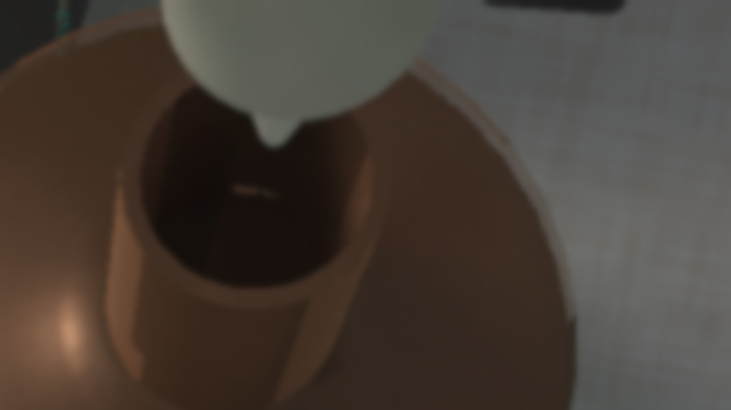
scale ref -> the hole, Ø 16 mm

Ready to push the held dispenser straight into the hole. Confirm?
No. Swing the held dispenser's top 7° away from the viewer, pivoting on its tip. Then push it straight in.
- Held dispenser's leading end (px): (274, 131)
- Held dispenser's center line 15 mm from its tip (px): (290, 41)
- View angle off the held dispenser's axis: 19°
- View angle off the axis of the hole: 24°
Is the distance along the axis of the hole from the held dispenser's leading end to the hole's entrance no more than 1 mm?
No
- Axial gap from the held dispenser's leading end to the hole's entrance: 12 mm
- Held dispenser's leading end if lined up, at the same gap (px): (275, 100)
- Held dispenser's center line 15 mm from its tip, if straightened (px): (306, 12)
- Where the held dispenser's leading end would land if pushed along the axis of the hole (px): (255, 206)
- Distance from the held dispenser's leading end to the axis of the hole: 2 mm
